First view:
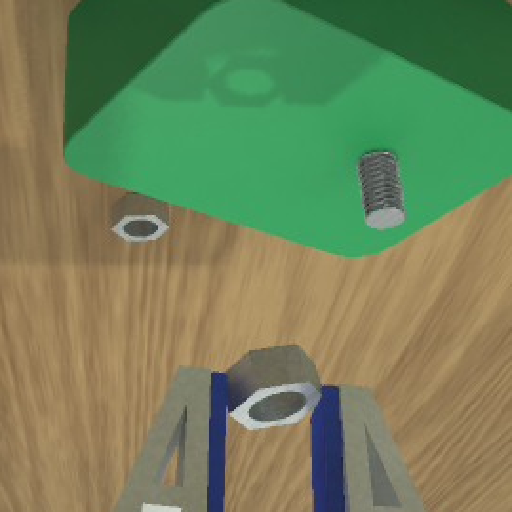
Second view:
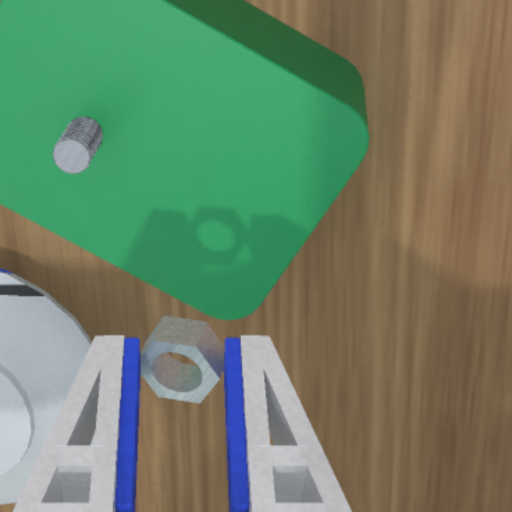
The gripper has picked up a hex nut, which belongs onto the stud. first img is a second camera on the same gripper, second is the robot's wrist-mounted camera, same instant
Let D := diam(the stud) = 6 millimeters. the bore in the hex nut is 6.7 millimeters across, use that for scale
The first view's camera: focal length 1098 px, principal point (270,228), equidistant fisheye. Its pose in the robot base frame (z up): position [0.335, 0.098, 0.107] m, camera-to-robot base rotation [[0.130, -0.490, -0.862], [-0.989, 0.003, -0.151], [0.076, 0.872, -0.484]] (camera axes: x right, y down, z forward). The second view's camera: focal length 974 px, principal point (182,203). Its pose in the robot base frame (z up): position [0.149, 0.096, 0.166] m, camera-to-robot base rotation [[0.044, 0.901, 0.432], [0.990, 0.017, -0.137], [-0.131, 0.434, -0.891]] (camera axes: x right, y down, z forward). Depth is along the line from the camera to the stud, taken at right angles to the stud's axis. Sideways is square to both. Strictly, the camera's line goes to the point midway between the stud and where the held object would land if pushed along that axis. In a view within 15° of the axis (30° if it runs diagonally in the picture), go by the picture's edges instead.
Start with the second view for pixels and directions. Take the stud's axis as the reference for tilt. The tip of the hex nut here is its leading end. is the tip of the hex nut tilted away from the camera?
no
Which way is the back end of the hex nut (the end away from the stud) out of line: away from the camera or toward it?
Away from the camera
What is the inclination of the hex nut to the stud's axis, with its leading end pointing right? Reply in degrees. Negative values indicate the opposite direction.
5
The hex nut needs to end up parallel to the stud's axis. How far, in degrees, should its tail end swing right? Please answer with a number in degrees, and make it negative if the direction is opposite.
5
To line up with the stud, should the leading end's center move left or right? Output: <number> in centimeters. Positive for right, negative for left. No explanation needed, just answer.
-2.46
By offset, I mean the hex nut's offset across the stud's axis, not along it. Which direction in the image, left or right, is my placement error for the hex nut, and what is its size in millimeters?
Right, 24.6 mm
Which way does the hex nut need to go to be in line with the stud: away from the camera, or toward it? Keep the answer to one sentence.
It needs to go toward the camera.
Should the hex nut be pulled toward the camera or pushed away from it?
pulled
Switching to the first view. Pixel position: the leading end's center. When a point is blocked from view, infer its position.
(267,367)
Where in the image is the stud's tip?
(385,219)
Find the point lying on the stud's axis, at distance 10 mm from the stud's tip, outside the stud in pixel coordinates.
(394,283)
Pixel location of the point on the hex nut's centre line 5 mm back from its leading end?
(277,405)
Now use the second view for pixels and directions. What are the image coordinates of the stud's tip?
(71,156)
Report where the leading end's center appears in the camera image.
(187,345)
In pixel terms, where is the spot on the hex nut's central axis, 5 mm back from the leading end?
(177,372)
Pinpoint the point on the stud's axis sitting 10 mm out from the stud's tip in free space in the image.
(54,184)
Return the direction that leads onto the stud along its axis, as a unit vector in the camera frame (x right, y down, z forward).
[0.13, -0.43, 0.89]
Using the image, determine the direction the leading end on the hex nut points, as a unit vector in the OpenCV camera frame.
[0.27, -0.55, 0.79]
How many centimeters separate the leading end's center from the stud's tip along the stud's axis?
2.76 cm
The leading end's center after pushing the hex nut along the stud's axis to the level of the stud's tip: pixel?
(210,244)
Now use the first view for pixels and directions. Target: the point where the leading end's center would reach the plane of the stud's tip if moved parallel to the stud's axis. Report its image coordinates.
(250,162)
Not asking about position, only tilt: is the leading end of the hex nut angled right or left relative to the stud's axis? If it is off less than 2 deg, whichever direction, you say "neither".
left
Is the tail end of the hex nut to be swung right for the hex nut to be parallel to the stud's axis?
no
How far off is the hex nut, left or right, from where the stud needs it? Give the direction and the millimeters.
16.8 mm left
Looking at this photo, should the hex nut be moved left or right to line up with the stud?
It should be moved right.
